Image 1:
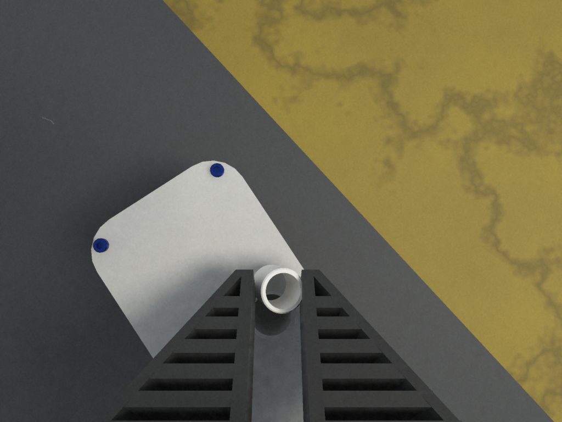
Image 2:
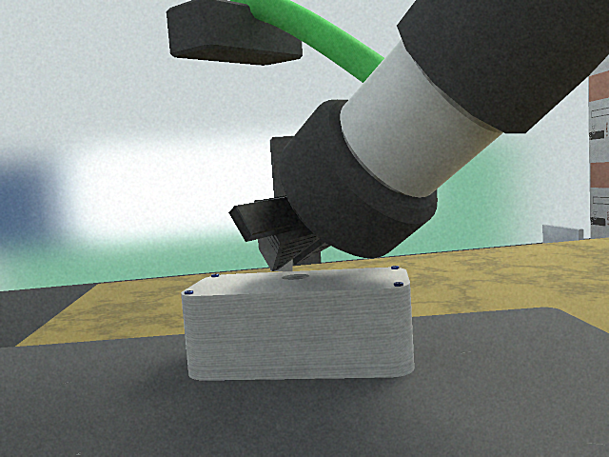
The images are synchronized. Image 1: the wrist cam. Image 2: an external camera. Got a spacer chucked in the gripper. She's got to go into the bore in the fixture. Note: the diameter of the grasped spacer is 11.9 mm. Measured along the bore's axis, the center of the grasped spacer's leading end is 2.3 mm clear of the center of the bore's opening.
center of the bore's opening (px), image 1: (271, 315)
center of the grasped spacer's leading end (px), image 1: (271, 284)
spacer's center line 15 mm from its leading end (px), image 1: (282, 290)
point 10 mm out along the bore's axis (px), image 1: (272, 323)
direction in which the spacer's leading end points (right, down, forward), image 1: [-0.23, 0.08, 0.97]
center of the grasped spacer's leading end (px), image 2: (281, 271)
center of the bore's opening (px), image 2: (295, 276)
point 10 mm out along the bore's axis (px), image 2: (294, 258)
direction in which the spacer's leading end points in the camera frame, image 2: [-0.03, 1.00, -0.06]
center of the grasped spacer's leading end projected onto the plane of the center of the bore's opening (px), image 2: (281, 275)
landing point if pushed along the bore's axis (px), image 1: (270, 283)

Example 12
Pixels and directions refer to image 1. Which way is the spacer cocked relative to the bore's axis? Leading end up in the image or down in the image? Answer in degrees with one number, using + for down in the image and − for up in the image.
1.7

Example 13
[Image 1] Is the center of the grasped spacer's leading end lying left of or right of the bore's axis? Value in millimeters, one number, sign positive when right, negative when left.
-0.2

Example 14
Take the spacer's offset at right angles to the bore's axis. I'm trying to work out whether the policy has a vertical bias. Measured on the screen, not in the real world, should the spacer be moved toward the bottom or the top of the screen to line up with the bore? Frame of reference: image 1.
Bottom

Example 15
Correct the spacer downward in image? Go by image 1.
Yes

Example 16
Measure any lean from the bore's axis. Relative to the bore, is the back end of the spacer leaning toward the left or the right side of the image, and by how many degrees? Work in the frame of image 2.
Toward the right side, 6.0 degrees

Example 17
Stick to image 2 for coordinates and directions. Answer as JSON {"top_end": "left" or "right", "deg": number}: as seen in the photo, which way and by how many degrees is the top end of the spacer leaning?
{"top_end": "right", "deg": 6.0}
